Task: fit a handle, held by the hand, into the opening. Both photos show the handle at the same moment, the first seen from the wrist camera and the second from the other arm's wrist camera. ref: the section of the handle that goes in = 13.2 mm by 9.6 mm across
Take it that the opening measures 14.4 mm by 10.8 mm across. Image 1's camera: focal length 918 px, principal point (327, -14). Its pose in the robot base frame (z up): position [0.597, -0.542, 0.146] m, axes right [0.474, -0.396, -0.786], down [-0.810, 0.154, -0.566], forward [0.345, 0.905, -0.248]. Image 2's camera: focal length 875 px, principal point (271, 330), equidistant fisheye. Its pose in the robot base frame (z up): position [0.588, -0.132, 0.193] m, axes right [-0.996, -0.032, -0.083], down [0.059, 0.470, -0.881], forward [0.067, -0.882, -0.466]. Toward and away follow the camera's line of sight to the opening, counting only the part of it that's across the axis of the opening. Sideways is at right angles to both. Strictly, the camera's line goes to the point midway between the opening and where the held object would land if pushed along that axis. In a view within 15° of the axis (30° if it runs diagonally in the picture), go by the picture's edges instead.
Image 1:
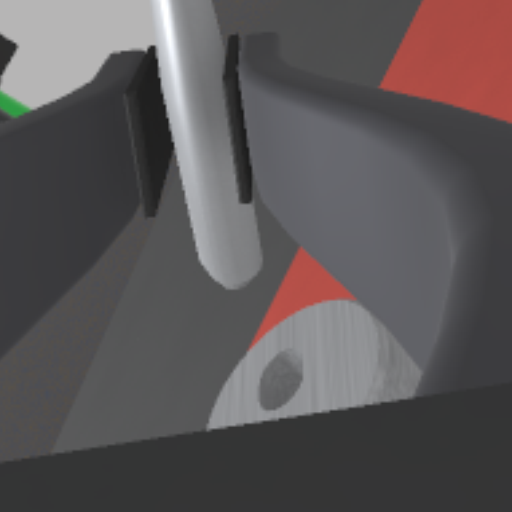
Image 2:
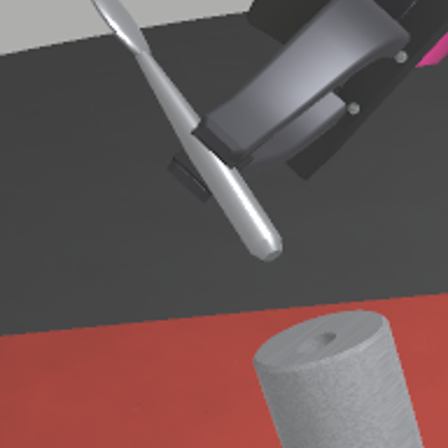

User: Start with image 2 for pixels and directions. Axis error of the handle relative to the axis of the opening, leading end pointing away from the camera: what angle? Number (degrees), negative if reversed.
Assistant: -29
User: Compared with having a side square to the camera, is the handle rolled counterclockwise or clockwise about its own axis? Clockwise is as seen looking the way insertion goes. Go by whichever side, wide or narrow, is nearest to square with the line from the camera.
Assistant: clockwise
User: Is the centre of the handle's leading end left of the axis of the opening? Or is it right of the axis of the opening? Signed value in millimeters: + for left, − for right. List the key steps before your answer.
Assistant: Leading end at (272, 255), opening at (316, 342)
Gap along the axis ≈ 27.7 mm
Pushed straight in, it lands at (299, 337)
Its miss has a component of 14.4 px left
Scale that way ≈ 3.24 px/mm
Offset = 14.4 / 3.24 = 4.4 mm
Answer: 4.4
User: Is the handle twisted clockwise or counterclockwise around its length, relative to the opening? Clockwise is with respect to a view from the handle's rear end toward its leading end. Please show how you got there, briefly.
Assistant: Across its leading end, its midline runs from (265, 261) to (280, 250)
Matched to the opening, that would run from (267, 261) to (277, 250)
So it's rolled about 28° counterclockwise
Answer: counterclockwise
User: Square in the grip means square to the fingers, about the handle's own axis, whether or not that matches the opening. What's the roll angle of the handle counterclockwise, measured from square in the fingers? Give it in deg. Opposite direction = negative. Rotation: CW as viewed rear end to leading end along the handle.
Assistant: 28
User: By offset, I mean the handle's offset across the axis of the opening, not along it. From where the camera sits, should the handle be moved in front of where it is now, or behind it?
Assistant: in front
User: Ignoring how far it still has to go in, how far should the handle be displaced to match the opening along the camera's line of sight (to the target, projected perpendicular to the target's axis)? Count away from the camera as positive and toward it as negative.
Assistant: -10.0 mm
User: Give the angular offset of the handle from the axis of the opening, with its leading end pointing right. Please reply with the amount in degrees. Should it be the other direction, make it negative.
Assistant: 14
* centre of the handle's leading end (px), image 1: (233, 273)
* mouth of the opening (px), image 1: (281, 378)
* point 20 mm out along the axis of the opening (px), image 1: (217, 312)
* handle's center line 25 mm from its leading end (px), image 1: (213, 167)
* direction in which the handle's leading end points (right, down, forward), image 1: [0.08, 0.86, 0.50]
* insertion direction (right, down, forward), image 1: [0.58, 0.75, 0.31]
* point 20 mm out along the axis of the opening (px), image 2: (296, 282)
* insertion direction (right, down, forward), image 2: [0.30, 0.91, 0.29]
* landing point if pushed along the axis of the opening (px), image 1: (323, 369)
